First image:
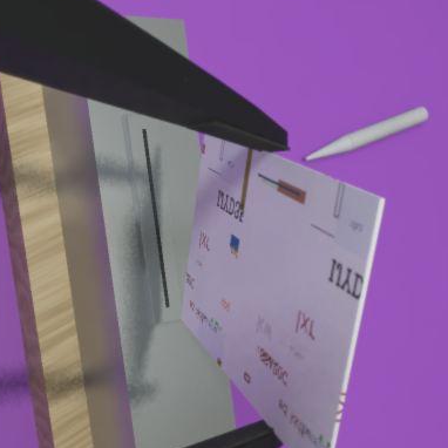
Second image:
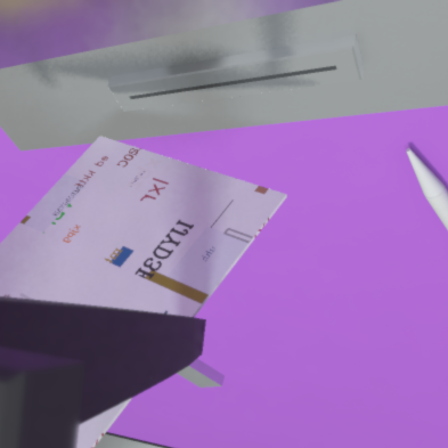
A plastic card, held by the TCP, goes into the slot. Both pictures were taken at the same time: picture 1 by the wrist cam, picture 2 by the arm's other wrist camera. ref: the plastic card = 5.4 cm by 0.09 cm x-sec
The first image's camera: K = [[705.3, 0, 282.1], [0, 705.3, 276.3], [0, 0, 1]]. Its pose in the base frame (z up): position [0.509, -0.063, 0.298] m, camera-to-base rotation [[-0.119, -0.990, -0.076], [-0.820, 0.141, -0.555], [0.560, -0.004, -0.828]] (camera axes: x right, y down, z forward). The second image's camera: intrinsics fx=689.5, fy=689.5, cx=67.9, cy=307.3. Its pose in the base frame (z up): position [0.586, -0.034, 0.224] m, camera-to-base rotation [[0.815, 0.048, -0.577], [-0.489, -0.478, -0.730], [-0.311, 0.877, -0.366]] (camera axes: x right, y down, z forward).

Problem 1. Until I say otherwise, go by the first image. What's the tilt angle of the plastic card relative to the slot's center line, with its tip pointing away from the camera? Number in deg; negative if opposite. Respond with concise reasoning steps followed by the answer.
Tip at [193, 226]
50 mm back along its center line: [267, 285]
If it were straight, that would be at [299, 211]
The difference has a component of 35.4 px nearer to the camera
At about 3.86 px/mm, that's 35.4 / 3.86 = 9.2 mm
Its tail end leans asin(9.2 / 50) = 11° that way, so its tip points further from the camera
So: 11
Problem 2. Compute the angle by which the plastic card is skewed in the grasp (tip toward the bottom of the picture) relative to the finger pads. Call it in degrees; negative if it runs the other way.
-19
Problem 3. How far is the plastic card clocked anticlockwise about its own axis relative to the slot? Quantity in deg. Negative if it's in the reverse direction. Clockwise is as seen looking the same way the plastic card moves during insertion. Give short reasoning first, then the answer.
Across its tip, its midline runs from [182, 313] to [205, 132]
Matched to the slot, that would run from [194, 312] to [192, 132]
So it's rolled about 8° clockwise
So: -8
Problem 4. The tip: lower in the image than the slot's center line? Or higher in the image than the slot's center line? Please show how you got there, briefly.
Tip at [193, 226], slot at [156, 219]
Gap along the axis ≈ 24.6 mm
Pushed straight in, it lands at [156, 231]
Its miss has a component of 12.4 px toward the bottom of the picture
Scale that way ≈ 3.31 px/mm
Offset = 12.4 / 3.31 = 3.7 mm
So: Lower
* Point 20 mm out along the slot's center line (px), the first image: [185, 213]
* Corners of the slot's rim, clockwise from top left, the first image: [142, 132], [146, 132], [169, 303], [165, 304]
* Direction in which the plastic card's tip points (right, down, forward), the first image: [-0.42, -0.31, 0.85]
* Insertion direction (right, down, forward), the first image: [-0.56, 0.00, 0.83]
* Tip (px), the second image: [185, 163]
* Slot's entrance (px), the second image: [223, 84]
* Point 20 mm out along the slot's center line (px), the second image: [204, 147]
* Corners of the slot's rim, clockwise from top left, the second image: [132, 95], [331, 66], [332, 70], [134, 99]
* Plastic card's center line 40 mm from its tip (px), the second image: [83, 282]
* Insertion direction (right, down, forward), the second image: [0.31, -0.88, 0.37]
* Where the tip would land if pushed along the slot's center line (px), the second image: [209, 85]
